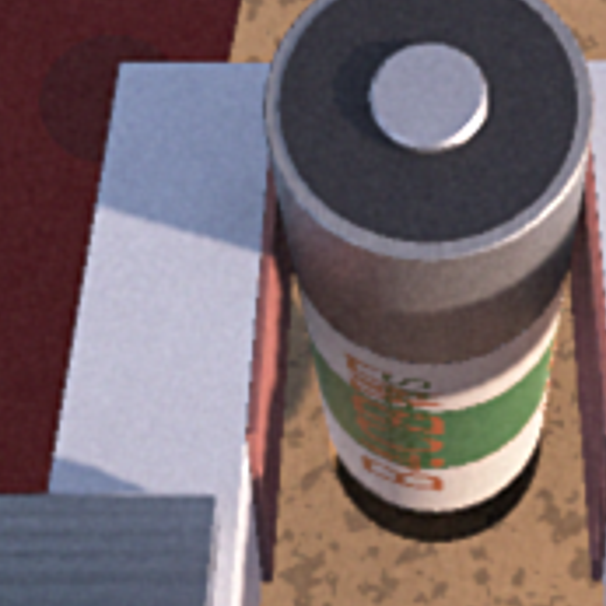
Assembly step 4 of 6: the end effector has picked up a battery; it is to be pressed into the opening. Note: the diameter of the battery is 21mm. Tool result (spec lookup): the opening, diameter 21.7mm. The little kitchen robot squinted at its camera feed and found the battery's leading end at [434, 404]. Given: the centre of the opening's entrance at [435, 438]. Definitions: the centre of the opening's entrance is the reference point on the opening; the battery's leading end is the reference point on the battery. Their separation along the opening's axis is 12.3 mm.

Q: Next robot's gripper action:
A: It's lined up and straight, so slide it straight in.
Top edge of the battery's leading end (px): [434, 301]
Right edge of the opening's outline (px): [541, 438]
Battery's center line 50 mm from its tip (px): [430, 216]
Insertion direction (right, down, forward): [-0.01, 0.36, 0.93]
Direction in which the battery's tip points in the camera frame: [-0.01, 0.36, 0.93]
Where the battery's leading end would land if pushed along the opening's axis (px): [434, 437]
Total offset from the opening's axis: 0 mm
